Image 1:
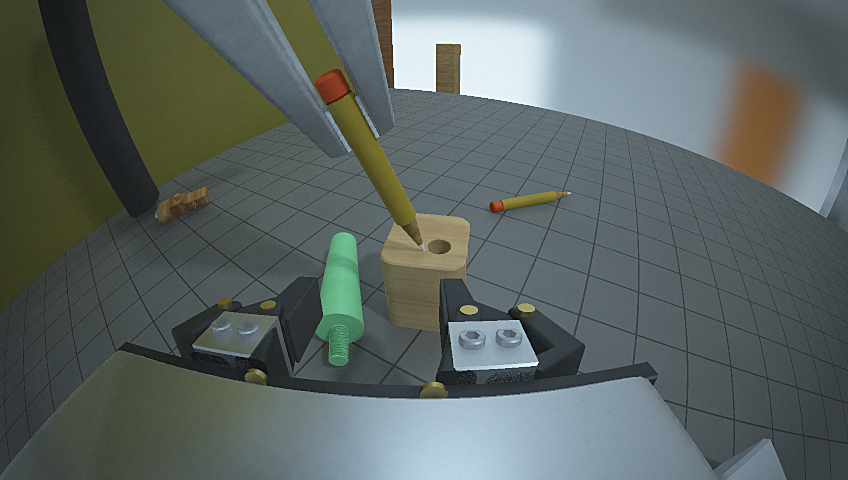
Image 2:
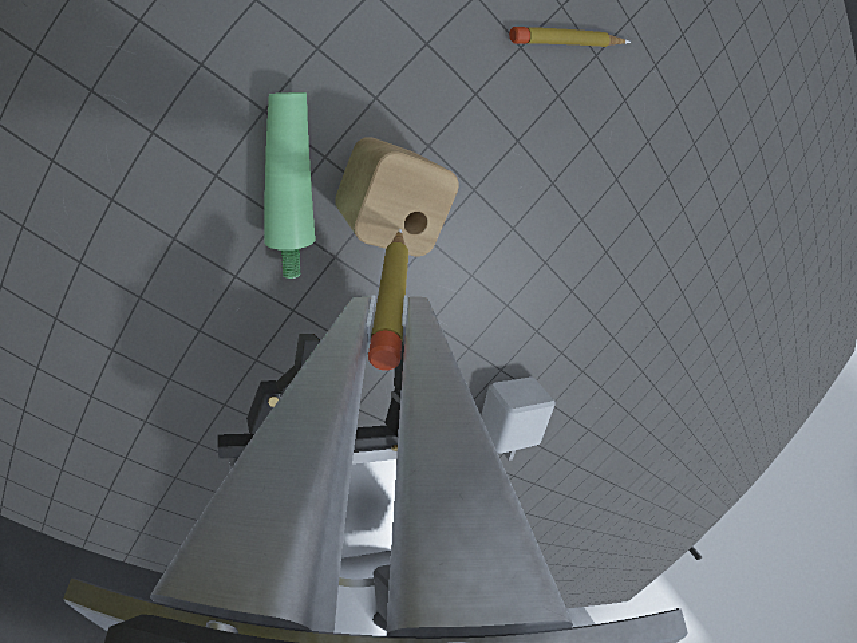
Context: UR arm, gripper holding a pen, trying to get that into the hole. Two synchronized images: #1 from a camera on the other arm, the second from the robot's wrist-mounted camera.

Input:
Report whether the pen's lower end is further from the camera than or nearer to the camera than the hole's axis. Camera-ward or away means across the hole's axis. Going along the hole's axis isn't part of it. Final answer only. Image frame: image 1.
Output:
Nearer
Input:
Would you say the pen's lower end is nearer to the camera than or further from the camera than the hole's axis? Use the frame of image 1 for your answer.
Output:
Nearer
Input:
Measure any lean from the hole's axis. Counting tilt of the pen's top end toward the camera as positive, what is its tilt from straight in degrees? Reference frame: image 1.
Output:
10°
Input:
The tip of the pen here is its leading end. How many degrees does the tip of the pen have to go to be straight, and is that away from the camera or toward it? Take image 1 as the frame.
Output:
10°, toward the camera
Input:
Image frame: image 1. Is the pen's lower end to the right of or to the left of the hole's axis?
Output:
Left
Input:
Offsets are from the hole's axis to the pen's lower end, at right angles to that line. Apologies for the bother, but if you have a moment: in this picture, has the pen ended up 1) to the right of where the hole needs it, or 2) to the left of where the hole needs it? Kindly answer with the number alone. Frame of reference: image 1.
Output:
2
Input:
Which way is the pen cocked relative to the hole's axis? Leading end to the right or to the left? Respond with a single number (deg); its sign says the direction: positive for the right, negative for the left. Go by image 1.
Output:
19
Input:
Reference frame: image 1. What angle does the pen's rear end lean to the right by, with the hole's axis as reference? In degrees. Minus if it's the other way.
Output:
-19
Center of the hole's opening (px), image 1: (439, 246)
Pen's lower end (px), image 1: (424, 250)
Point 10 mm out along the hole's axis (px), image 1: (439, 229)
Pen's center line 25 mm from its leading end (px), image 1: (403, 214)
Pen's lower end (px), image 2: (400, 229)
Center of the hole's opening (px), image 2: (416, 223)
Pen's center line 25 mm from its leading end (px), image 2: (396, 254)
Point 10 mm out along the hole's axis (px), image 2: (423, 230)
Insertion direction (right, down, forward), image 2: [-0.36, -0.49, 0.79]
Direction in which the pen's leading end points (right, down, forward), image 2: [0.00, -0.59, 0.81]
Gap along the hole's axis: 0 mm
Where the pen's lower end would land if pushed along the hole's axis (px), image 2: (399, 229)
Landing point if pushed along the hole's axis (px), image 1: (424, 251)
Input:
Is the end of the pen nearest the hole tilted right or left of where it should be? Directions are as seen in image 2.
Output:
right
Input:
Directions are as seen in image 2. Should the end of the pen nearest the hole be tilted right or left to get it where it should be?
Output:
left
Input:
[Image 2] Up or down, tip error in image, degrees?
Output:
Up 4°
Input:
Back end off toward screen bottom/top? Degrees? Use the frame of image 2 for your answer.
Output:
Toward screen bottom, 4°
